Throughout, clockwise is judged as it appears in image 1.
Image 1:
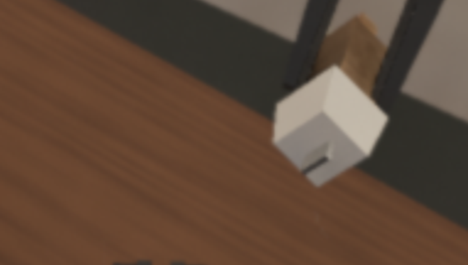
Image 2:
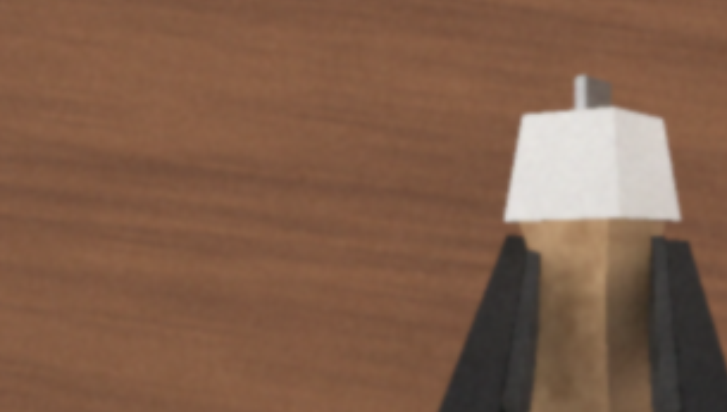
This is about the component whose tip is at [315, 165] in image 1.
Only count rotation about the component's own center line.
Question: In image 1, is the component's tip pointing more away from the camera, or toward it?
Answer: toward
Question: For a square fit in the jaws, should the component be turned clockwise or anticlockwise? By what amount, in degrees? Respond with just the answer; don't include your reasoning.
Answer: anticlockwise, 29°
